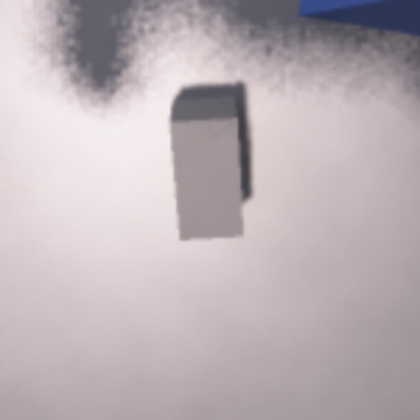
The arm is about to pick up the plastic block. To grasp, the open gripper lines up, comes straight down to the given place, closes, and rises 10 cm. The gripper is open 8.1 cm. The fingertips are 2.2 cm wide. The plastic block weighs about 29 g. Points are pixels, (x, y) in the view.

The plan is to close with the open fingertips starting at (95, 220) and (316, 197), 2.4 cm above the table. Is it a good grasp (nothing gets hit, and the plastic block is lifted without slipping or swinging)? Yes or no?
Yes
